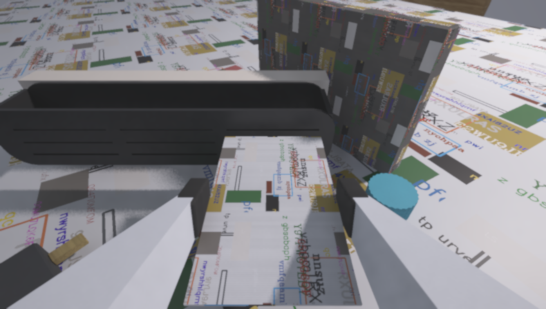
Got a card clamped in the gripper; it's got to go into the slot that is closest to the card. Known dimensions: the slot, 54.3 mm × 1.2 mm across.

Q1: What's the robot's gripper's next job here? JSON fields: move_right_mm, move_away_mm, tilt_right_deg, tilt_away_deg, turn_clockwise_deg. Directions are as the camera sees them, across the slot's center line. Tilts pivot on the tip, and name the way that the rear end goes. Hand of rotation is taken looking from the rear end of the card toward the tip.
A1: {"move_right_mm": -0.1, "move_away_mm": 0.0, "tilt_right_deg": 0, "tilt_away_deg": 0, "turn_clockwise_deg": 0}
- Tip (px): (273, 136)
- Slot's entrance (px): (272, 129)
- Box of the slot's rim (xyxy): [228, 128, 317, 130]
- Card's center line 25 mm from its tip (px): (273, 167)
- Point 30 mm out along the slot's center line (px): (272, 164)
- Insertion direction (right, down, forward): [0.00, -0.65, 0.76]
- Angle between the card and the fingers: 22°
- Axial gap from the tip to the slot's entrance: 7 mm
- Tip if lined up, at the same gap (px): (272, 136)
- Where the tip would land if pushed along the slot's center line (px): (273, 129)
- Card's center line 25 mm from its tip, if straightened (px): (273, 167)
